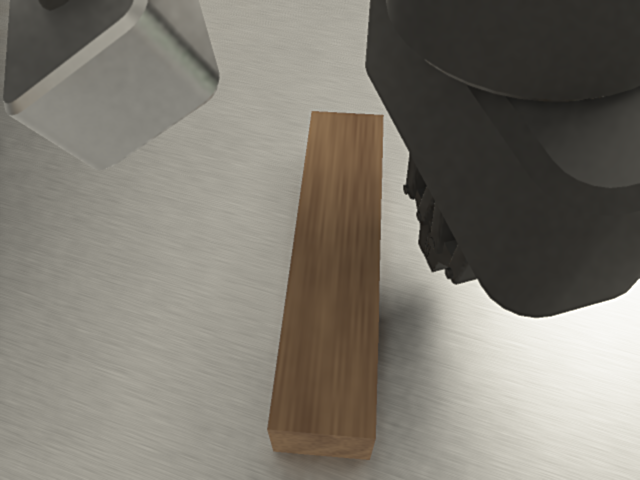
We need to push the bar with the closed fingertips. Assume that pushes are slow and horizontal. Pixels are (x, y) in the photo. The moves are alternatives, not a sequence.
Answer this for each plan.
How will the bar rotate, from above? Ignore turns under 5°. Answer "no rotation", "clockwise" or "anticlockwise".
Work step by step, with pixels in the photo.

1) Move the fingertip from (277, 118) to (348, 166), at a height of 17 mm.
Center of mass: (336, 259)
Looking along the push, its line passes 44 mm left of the center of mass.
Pushing on the left turns it clockwise.
Answer: clockwise

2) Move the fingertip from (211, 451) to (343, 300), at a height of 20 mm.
Center of mass: (336, 259)
Looking along the push, its line passes 17 mm right of the center of mass.
Pushing on the right turns it counterclockwise.
Answer: anticlockwise

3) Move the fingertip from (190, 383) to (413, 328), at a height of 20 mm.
Center of mass: (336, 259)
Looking along the push, its line passes 44 mm right of the center of mass.
Pushing on the right turns it counterclockwise.
Answer: anticlockwise

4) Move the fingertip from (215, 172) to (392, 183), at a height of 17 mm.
Center of mass: (336, 259)
Looking along the push, its line passes 46 mm left of the center of mass.
Pushing on the left turns it clockwise.
Answer: clockwise

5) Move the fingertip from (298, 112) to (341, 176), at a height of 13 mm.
Center of mass: (336, 259)
Looking along the push, its line passes 25 mm left of the center of mass.
Pushing on the left turns it clockwise.
Answer: clockwise
